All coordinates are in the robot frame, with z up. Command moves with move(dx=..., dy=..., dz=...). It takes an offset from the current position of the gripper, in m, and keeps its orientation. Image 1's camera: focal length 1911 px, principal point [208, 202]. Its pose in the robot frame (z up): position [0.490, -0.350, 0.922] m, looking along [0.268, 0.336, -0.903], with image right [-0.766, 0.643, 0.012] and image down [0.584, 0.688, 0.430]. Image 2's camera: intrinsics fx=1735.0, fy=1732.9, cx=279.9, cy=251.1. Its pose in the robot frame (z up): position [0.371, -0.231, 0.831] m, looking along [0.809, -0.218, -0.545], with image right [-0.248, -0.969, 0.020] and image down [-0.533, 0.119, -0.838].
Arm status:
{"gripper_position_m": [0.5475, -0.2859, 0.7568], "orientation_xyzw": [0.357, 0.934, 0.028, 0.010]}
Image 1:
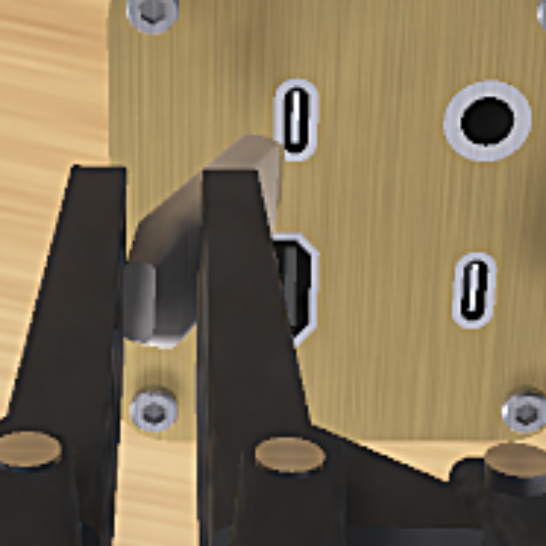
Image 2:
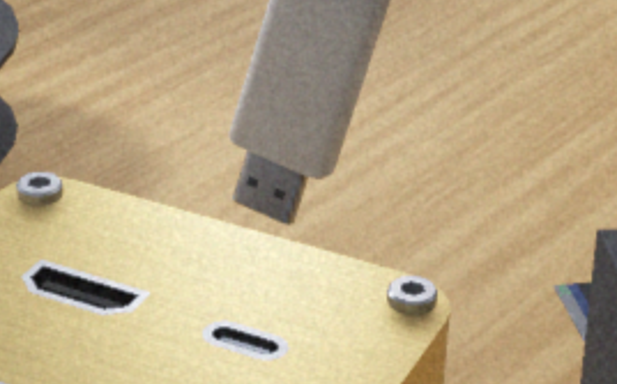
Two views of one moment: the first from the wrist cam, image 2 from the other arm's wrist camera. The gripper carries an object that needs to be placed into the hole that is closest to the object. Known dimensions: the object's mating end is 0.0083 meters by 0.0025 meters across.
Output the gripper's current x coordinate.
0.5475 m
